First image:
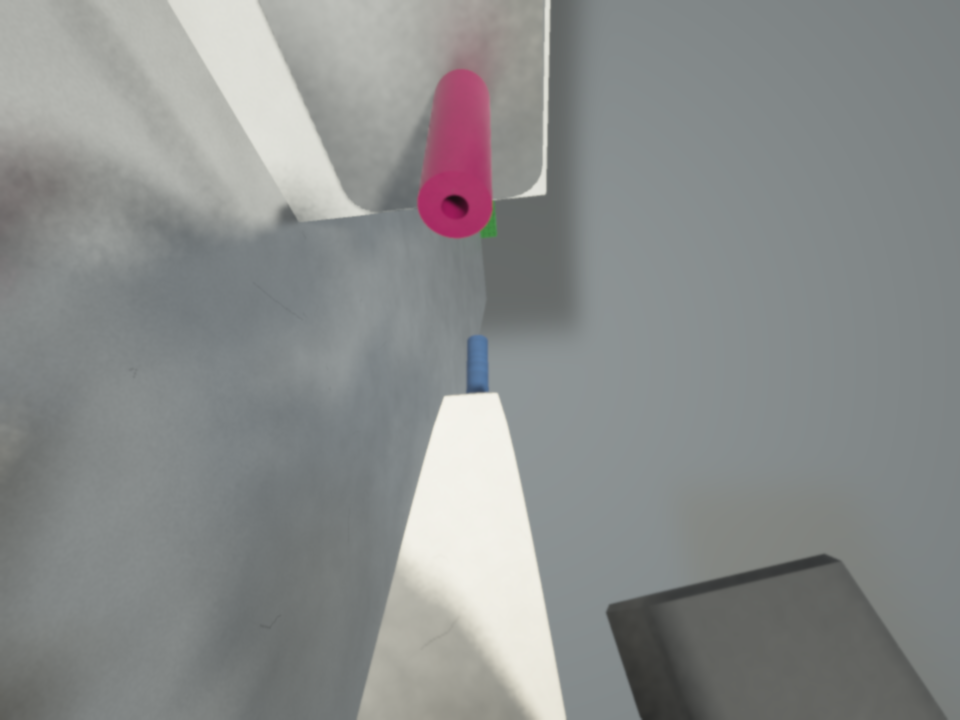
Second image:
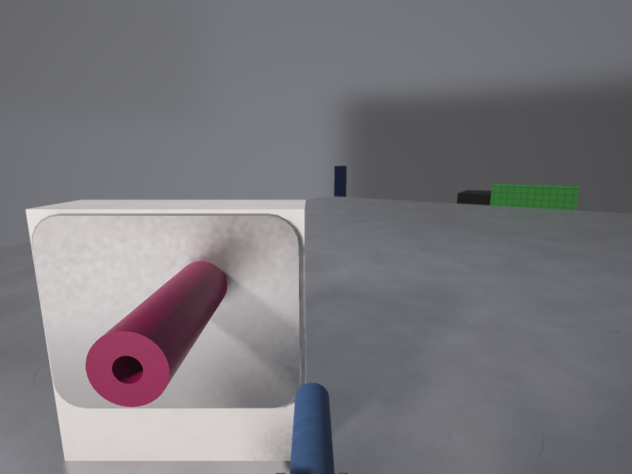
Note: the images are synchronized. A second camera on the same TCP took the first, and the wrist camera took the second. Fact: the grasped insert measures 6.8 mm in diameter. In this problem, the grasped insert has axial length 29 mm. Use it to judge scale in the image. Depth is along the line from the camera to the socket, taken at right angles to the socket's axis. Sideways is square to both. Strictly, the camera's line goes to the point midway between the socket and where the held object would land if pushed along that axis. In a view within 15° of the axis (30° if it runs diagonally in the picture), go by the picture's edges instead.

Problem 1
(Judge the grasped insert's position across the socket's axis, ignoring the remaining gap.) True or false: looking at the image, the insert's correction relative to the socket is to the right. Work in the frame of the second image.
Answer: False
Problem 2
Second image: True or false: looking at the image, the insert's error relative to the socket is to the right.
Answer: True
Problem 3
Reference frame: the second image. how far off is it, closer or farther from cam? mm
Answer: closer, 17.7 mm
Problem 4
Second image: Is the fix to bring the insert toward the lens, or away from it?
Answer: Away from the lens, 17.7 mm.
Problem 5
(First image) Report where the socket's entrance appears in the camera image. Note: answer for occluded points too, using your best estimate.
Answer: (455, 207)
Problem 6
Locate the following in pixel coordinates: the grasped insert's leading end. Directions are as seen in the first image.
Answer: (477, 341)
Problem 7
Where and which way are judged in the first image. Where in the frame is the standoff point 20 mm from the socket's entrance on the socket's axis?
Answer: (451, 261)
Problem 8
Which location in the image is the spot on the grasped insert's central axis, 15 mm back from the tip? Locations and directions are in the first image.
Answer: (477, 380)
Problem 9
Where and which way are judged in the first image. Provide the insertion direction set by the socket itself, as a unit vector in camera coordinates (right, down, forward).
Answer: [0.01, -0.83, 0.56]
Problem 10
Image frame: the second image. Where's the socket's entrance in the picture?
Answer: (127, 370)
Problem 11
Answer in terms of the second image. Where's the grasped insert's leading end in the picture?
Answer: (312, 398)
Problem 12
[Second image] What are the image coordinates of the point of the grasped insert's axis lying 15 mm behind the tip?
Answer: (312, 456)
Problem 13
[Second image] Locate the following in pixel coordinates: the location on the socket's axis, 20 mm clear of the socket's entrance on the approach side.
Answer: (71, 433)
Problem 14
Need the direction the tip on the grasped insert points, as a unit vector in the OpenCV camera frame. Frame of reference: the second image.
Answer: [0.00, -0.19, 0.98]
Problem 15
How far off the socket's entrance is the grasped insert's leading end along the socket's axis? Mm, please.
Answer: 10.9 mm
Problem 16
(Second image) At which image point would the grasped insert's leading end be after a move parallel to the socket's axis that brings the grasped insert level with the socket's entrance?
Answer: (312, 368)
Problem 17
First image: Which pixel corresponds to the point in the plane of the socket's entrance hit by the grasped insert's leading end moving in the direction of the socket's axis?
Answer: (477, 315)
